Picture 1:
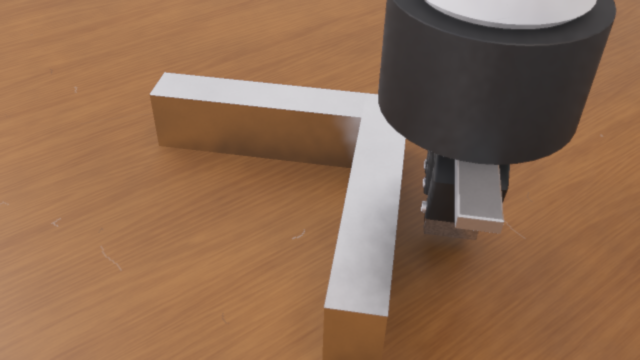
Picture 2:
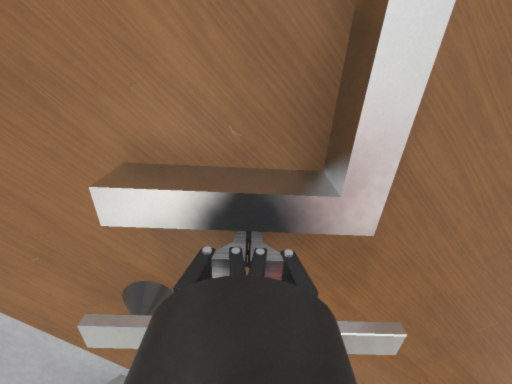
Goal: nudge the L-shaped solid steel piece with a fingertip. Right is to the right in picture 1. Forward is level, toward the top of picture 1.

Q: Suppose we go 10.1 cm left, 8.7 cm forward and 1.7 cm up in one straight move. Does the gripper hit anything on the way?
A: Yes
